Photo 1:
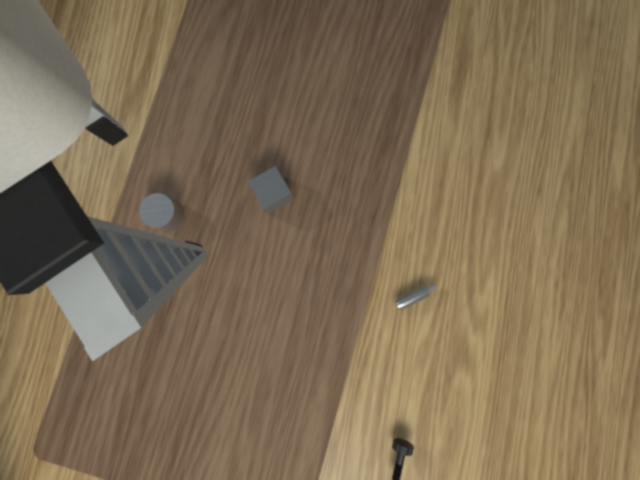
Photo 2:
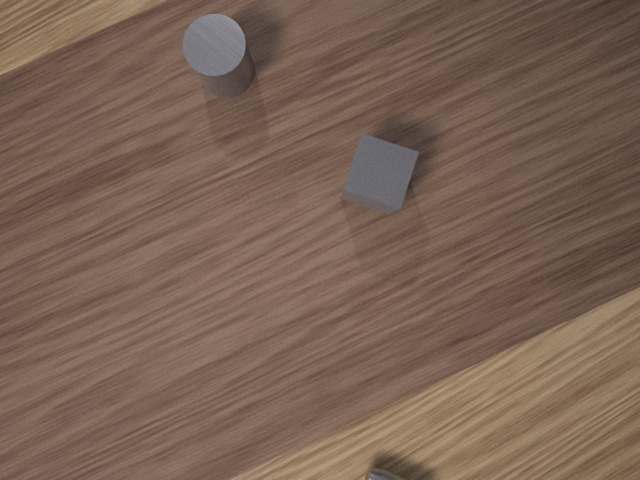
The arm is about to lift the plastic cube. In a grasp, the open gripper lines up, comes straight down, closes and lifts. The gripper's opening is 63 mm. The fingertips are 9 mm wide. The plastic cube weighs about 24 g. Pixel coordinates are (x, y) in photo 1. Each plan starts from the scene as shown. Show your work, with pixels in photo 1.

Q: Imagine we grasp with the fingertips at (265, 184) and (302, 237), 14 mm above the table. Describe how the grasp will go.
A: Way in: a finger hits the plastic cube at (258, 181).
Answer: A finger hits the plastic cube on the way in.

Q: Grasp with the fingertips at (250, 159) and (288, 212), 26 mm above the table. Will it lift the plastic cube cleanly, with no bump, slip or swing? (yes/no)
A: Way in: clear.
The fingers overlap it by 4 mm from their tips.
Width at the pads: 30 mm
Once gripped, the pads press on it head-on.
Weight: about 24 g
Center of mass: (271, 191), 1 mm horizontally from the middle of where it's gripped
The pads can hold that.
Answer: yes

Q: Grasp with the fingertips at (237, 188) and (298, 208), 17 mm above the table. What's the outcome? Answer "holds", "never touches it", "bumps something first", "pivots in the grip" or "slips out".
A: Way in: clear.
The fingers overlap it by 13 mm from their tips.
They meet a corner or a slope.
That's too steep for friction to hold.
Answer: slips out

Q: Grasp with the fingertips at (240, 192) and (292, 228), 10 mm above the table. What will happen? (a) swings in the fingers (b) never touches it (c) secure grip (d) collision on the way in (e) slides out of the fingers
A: Way in: clear.
The fingers overlap it by 20 mm from their tips.
They meet a corner or a slope.
That's too steep for friction to hold.
Answer: e

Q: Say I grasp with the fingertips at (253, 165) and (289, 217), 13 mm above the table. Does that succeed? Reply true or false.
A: Way in: clear.
The fingers overlap it by 17 mm from their tips.
Width at the pads: 30 mm
Once gripped, the pads press on it head-on.
Weight: about 24 g
Center of mass: (271, 191), 1 mm horizontally from the middle of where it's gripped
The pads can hold that.
Answer: true

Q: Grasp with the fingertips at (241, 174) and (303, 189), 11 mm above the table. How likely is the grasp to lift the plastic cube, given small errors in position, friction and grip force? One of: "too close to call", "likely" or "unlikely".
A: Way in: clear.
The fingers overlap it by 19 mm from their tips.
They only catch its edge, so the first finger pushes it aside.
Answer: unlikely

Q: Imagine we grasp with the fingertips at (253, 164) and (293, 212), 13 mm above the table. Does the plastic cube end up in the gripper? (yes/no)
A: Way in: clear.
The fingers overlap it by 17 mm from their tips.
Width at the pads: 31 mm
Once gripped, the pads press on it about 5° from head-on.
Weight: about 24 g
Center of mass: (271, 191), 3 mm horizontally from the middle of where it's gripped
The pads can hold that.
Answer: yes

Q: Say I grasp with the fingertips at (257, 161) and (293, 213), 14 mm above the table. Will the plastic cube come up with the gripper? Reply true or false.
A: Way in: clear.
The fingers overlap it by 16 mm from their tips.
Width at the pads: 29 mm
Once gripped, the pads press on it head-on.
Weight: about 24 g
Center of mass: (271, 191), 5 mm horizontally from the middle of where it's gripped
The pads can hold that.
Answer: true
